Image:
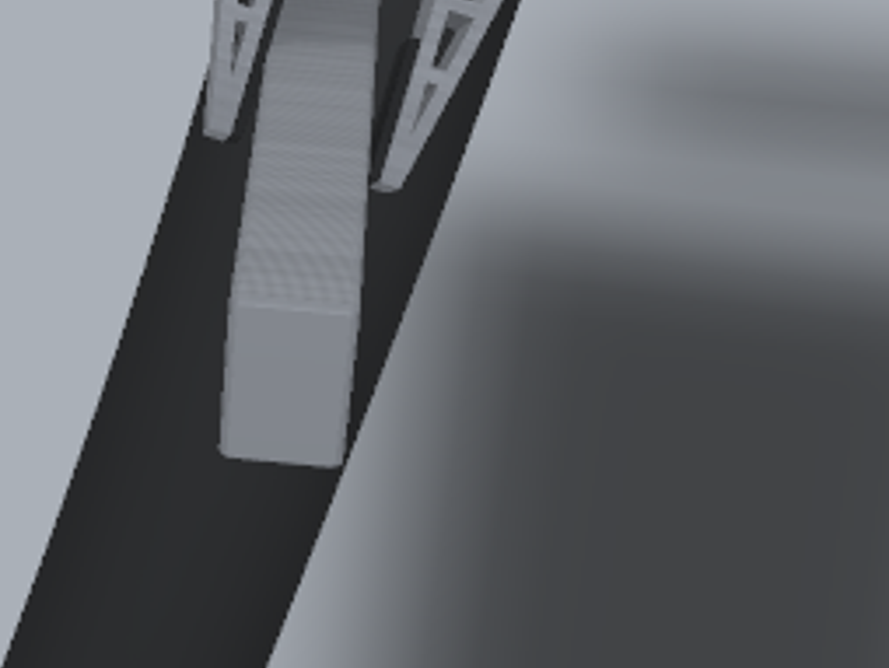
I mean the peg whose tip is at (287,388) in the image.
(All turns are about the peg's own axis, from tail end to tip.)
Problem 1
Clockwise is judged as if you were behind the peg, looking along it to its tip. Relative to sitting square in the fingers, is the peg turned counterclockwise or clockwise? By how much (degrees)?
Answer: 14° clockwise

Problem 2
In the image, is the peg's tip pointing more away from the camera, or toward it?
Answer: Toward
